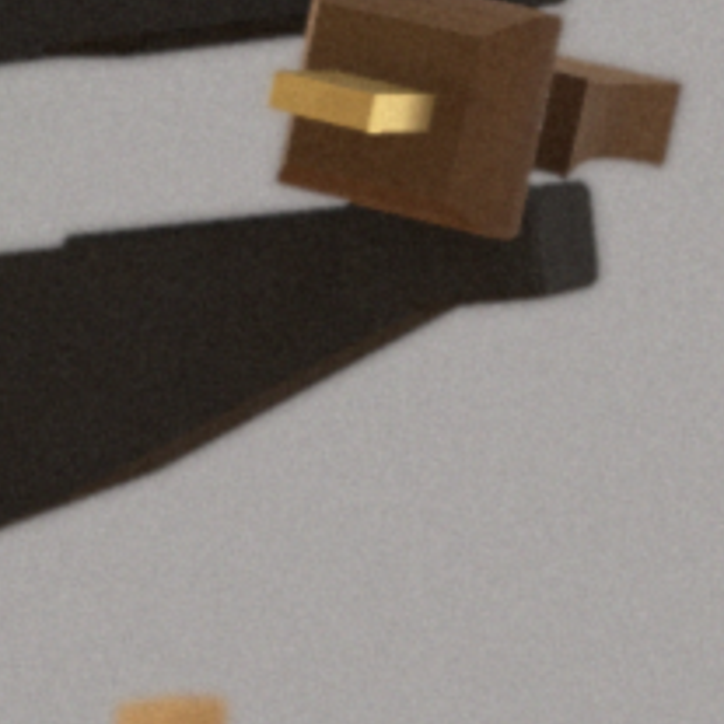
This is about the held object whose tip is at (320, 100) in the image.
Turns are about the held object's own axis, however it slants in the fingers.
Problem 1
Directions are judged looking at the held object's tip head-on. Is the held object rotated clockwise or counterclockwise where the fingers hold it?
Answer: clockwise
